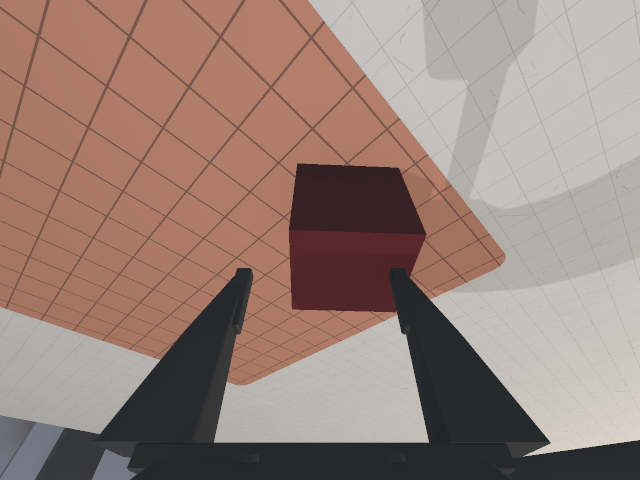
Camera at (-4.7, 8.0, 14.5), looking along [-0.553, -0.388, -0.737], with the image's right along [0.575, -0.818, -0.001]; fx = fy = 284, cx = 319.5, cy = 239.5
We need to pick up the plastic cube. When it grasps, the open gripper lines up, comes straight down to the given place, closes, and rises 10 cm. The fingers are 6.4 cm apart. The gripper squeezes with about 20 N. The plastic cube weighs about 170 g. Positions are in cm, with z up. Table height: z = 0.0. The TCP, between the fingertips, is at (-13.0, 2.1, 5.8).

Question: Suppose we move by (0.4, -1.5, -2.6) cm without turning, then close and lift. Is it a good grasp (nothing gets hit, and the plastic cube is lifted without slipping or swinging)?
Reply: Yes
